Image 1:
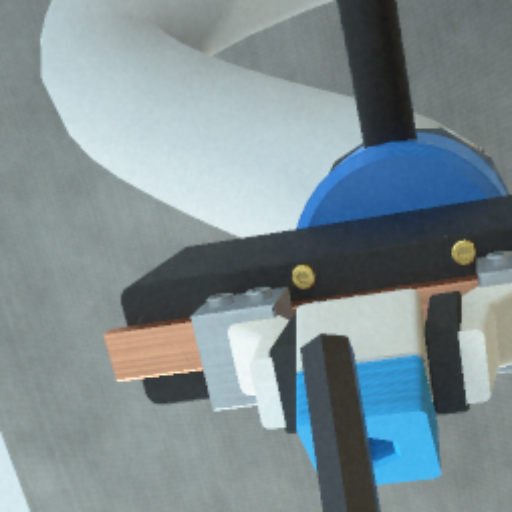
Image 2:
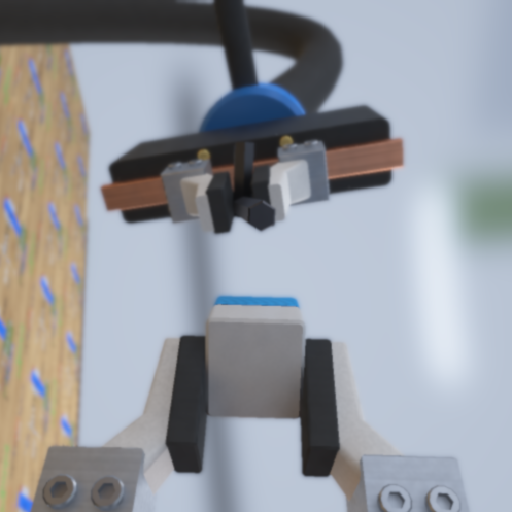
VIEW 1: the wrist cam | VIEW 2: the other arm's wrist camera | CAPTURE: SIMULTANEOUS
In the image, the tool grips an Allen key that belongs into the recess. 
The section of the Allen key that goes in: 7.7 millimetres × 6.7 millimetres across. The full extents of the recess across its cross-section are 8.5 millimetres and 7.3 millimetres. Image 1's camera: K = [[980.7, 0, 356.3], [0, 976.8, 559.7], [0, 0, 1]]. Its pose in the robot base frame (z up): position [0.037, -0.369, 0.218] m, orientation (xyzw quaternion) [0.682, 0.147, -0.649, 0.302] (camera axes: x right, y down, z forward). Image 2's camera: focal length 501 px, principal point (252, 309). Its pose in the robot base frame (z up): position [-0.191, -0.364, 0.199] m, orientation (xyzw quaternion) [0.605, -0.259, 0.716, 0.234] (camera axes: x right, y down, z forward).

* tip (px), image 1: (326, 347)
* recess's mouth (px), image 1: (372, 453)
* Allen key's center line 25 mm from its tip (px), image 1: (351, 507)
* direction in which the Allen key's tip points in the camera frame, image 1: [-0.14, -0.89, 0.43]
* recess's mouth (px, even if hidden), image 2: (255, 338)
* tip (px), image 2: (261, 216)
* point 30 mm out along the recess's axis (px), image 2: (257, 311)
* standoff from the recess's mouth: 1 mm
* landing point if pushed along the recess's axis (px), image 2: (261, 216)
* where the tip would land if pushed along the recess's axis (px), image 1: (326, 343)
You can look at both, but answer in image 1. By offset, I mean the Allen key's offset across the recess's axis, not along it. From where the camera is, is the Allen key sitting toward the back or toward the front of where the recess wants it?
front
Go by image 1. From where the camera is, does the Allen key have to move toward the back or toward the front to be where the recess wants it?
back
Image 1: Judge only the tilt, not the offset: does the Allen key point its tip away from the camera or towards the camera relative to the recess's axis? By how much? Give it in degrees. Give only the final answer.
away, 1°
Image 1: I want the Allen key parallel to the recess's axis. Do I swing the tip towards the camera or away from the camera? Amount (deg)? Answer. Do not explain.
towards, 1°
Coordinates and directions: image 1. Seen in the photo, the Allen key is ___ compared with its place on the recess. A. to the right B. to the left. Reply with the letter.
B
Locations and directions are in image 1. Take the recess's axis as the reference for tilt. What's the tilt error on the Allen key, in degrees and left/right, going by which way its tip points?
6° left
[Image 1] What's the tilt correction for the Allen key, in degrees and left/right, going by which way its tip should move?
6° right
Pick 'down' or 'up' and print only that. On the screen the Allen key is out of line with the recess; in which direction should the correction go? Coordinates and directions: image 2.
down
